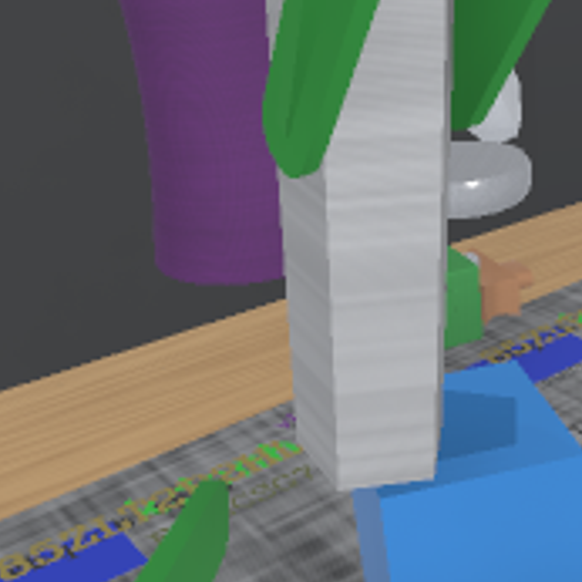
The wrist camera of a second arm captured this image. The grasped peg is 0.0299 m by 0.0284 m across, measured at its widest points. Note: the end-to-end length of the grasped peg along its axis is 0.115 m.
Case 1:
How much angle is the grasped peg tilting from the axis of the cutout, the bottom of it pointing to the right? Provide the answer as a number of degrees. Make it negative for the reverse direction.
-5
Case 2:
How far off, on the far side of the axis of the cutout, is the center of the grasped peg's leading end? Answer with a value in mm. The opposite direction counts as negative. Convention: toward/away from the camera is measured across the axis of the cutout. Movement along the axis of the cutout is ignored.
-9
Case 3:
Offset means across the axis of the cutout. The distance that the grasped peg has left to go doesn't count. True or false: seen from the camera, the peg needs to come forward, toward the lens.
False
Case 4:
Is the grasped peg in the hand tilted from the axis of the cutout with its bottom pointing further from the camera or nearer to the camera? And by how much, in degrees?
5° further
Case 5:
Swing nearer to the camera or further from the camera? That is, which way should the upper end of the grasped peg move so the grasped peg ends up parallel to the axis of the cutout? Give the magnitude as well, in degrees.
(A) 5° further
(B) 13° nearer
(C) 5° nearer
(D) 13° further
A
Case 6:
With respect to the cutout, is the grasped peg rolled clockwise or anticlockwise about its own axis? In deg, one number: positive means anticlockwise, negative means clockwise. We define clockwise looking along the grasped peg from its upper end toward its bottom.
-2
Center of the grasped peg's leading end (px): [374, 445]
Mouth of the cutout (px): [454, 422]
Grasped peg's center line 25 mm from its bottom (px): [372, 336]
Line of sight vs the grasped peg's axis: 54°
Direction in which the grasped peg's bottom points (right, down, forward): [-0.01, 0.79, 0.61]
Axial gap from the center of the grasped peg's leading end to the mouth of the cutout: 2 mm
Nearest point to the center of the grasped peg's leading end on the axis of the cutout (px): [453, 414]
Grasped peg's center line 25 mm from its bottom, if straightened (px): [360, 332]
